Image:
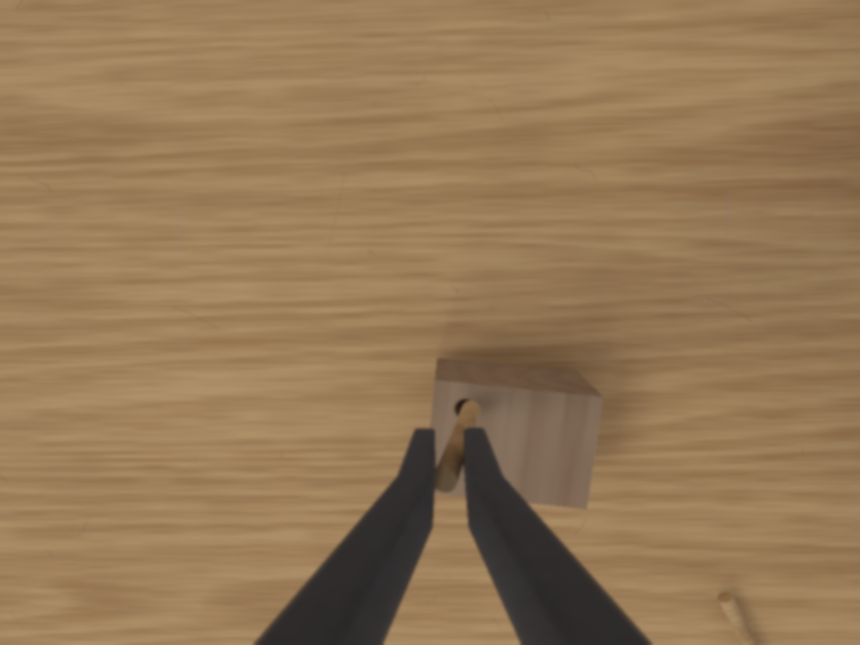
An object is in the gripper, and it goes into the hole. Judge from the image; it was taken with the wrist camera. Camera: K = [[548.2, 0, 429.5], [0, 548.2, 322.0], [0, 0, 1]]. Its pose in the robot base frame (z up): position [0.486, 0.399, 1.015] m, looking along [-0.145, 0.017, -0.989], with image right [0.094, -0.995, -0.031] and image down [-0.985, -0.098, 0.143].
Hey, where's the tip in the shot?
[471, 409]
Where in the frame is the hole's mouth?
[464, 408]
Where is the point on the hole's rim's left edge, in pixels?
[455, 409]
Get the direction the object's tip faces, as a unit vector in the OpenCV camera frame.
[0.18, -0.15, 0.97]
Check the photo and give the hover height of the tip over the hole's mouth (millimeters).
2 mm
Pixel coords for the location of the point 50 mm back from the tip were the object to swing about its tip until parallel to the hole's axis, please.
[480, 470]
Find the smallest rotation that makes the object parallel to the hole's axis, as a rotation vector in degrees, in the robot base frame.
[9, 1, 0]
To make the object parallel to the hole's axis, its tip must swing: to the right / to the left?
Left
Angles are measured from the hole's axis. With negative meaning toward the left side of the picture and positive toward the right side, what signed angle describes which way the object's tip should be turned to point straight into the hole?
-9°
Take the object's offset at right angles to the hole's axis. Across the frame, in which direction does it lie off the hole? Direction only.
right
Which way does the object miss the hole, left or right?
right
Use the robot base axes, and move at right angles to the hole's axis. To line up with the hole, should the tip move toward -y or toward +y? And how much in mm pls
+y, 2 mm
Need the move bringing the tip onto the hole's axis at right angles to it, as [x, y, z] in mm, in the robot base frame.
[-0.6, 2.1, 0.0]
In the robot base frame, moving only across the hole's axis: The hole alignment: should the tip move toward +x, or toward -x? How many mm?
-x, 1 mm
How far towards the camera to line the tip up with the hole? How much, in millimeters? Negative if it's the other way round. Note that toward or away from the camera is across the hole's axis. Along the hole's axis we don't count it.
0
